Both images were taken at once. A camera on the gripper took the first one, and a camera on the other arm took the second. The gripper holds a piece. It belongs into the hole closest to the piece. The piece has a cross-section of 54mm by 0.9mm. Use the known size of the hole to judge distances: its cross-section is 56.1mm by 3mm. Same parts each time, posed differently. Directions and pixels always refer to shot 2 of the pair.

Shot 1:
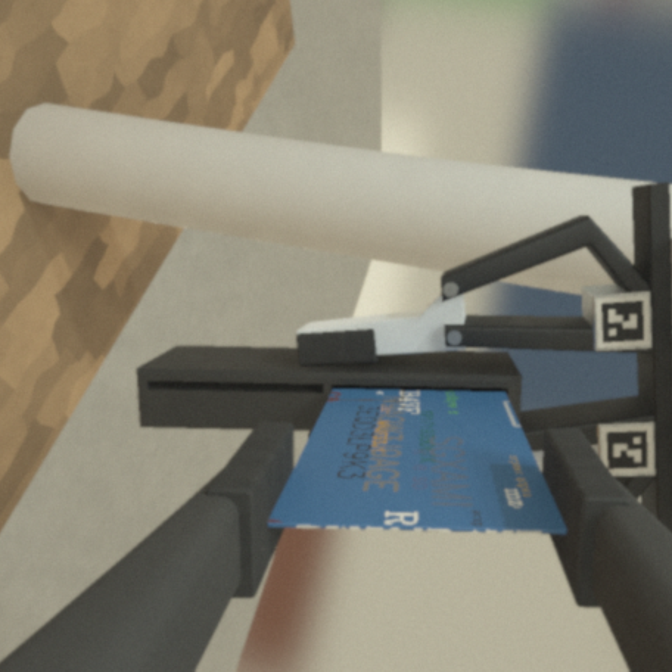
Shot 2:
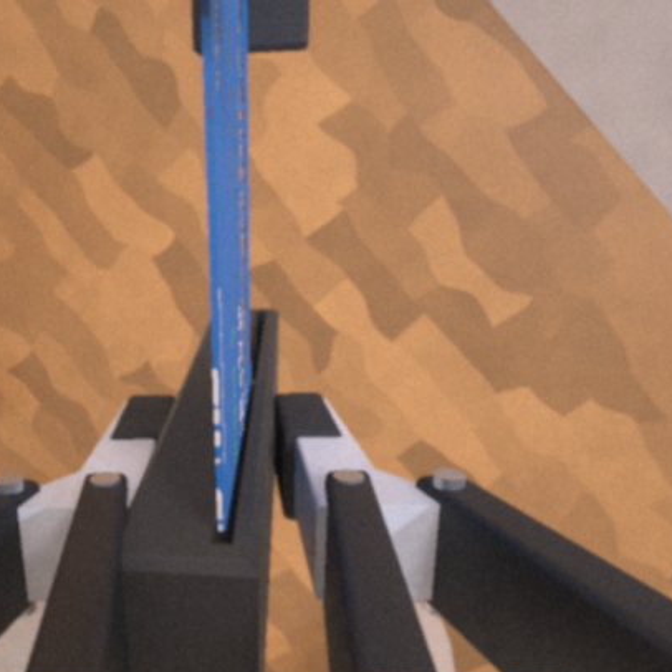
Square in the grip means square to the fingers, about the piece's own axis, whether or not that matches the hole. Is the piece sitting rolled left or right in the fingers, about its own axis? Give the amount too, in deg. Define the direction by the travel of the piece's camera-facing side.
0.0°
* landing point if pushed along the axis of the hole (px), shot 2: (238, 444)
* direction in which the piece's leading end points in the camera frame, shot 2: [0.04, 0.92, 0.38]

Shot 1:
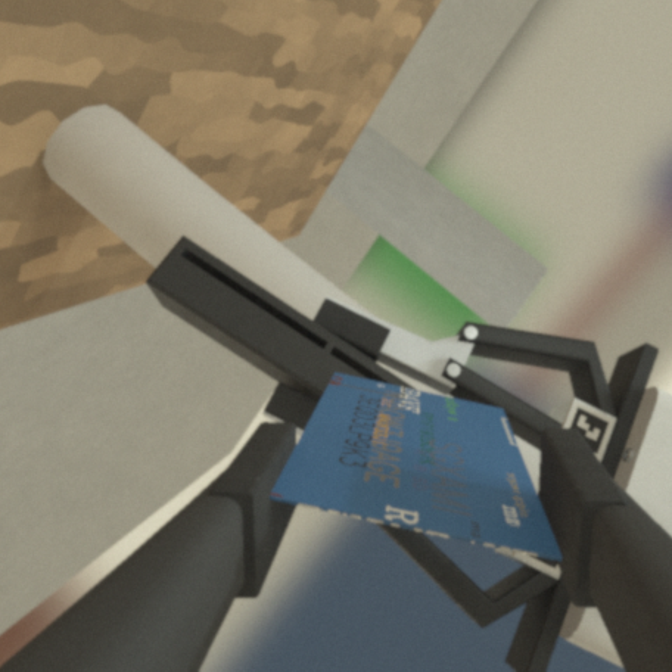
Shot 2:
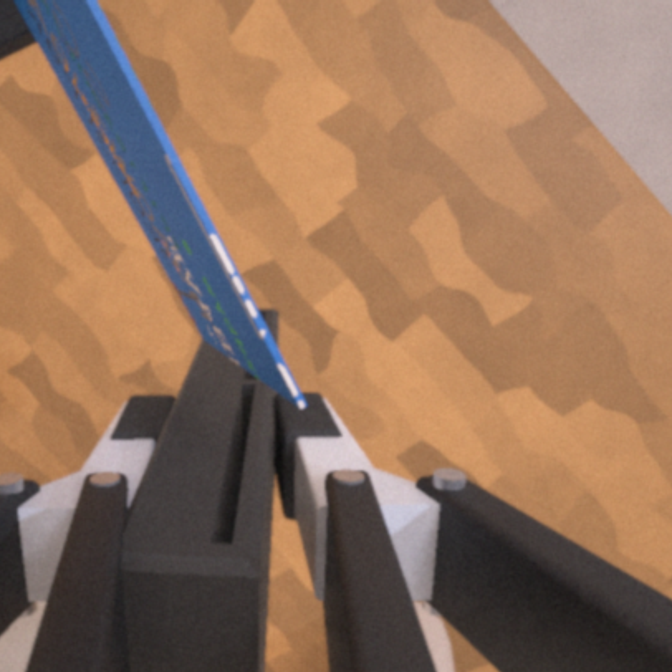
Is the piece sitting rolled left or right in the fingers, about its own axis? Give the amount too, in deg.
11.4° left
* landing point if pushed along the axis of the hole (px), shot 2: (243, 451)
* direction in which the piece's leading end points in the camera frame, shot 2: [0.48, 0.82, 0.31]

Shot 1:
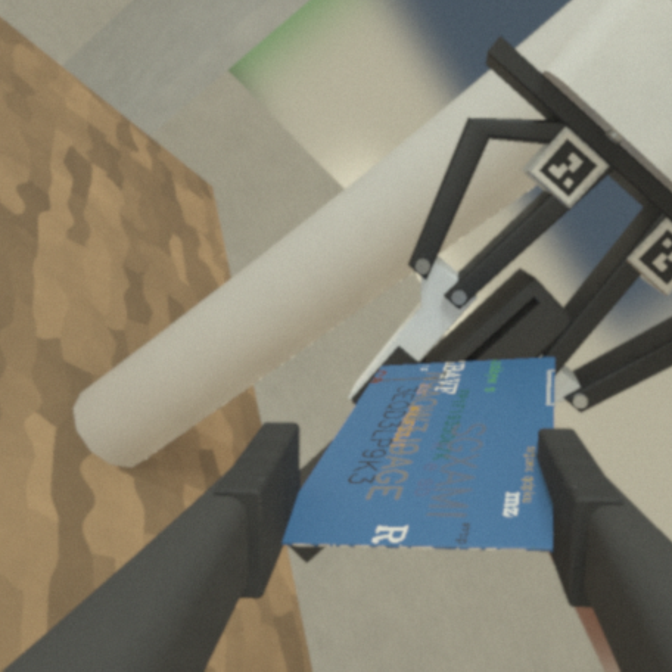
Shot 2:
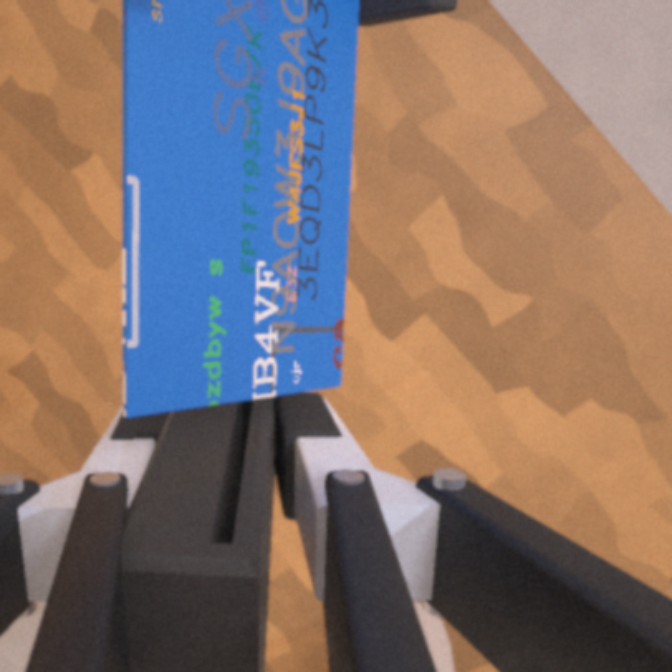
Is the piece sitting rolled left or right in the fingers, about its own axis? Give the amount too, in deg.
9.3° right
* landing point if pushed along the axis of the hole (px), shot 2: (252, 441)
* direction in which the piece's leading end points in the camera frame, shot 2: [-0.02, 0.99, 0.14]

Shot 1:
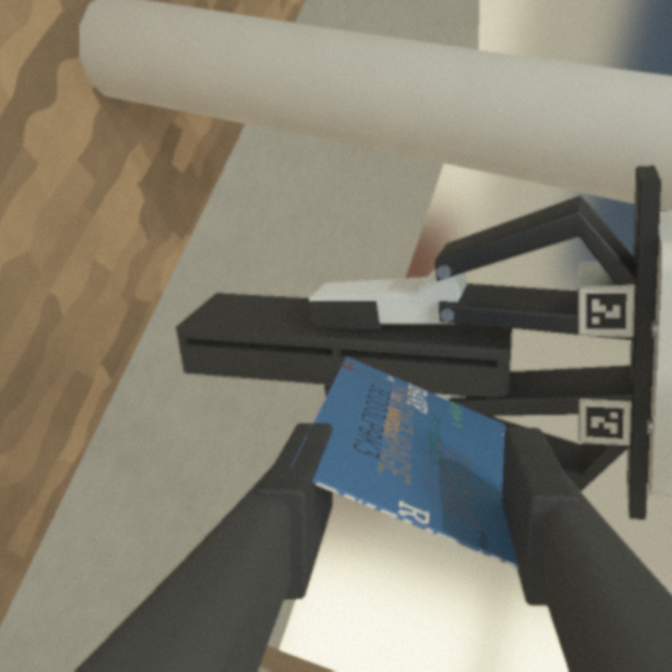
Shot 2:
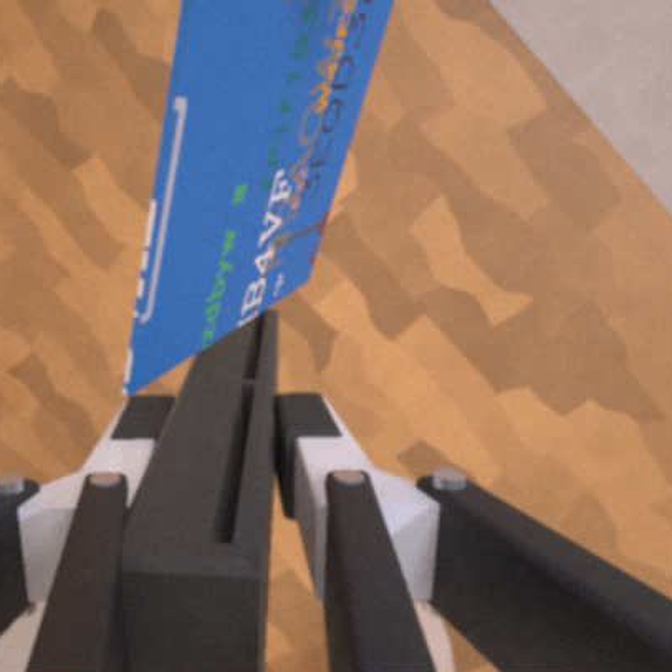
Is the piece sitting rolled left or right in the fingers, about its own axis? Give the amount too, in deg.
22.8° left
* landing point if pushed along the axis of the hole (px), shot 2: (238, 463)
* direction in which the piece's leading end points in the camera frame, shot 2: [-0.19, 0.83, 0.53]

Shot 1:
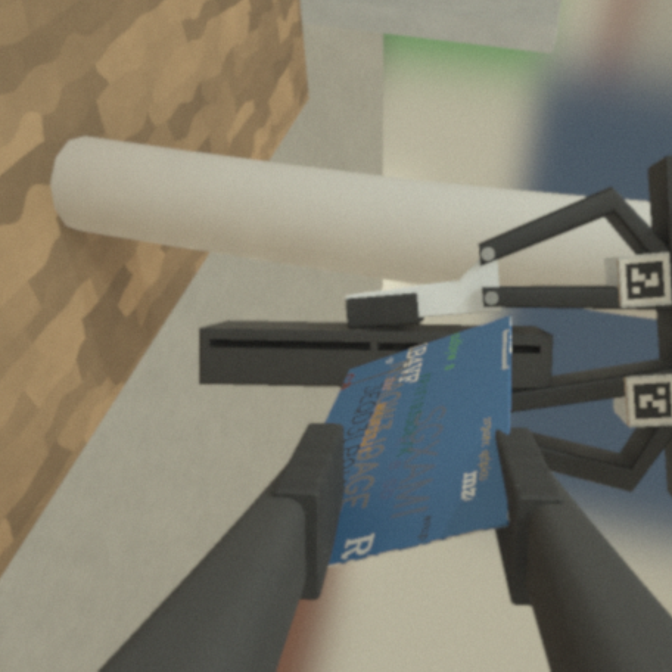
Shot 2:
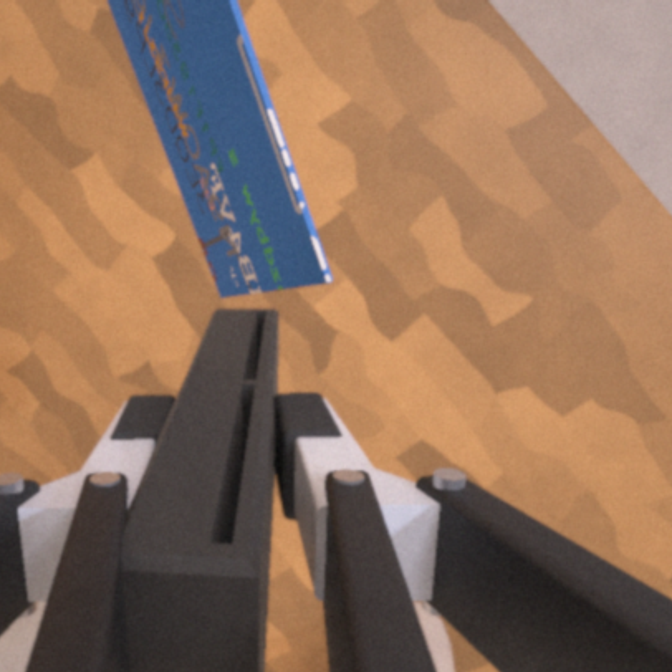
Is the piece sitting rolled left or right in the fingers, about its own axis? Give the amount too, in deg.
25.2° right
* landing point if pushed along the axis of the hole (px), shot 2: (263, 417)
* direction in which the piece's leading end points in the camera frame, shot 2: [0.36, 0.91, 0.19]
